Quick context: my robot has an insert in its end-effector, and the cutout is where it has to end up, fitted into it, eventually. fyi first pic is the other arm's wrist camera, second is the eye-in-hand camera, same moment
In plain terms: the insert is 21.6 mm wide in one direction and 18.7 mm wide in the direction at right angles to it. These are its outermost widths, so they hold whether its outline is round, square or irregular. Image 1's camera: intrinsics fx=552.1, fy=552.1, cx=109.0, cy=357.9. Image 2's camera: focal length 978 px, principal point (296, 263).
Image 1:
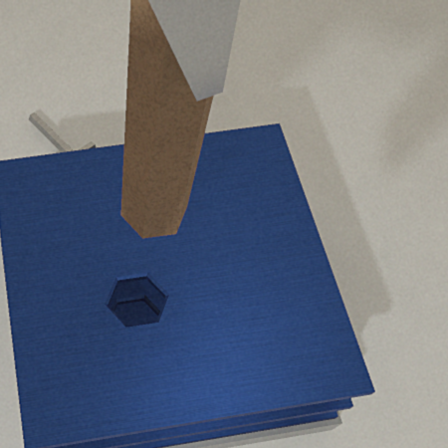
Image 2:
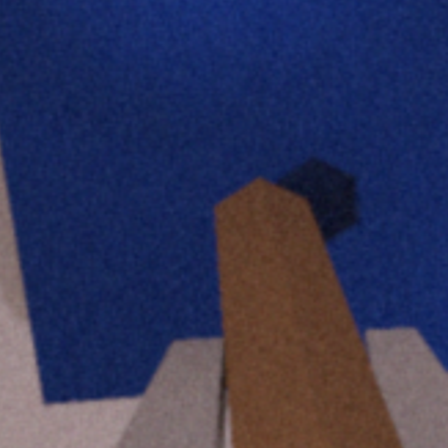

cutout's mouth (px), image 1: (137, 299)
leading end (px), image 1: (154, 211)
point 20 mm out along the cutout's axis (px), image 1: (139, 271)
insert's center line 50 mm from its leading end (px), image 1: (171, 89)
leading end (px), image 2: (262, 228)
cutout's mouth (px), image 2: (315, 205)
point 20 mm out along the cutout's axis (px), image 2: (322, 231)
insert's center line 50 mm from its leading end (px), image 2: (283, 326)
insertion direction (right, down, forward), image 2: [-0.06, -0.34, 0.94]
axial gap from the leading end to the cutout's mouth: 34 mm
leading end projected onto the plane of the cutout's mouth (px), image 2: (258, 183)
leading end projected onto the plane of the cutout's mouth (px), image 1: (147, 265)

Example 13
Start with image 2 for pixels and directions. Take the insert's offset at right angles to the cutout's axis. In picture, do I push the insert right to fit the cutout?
Yes

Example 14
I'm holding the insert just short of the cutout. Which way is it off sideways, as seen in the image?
Left.

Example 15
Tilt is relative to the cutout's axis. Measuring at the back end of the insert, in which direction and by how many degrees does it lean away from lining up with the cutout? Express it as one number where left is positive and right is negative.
-2.3°

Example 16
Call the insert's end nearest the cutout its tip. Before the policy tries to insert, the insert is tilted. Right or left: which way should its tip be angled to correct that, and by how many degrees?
Right, 2.3 degrees

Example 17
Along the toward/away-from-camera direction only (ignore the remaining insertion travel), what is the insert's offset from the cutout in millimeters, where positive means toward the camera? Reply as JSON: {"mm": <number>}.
{"mm": 8}

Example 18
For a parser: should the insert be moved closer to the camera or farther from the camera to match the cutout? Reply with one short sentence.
It should be moved farther from the camera.
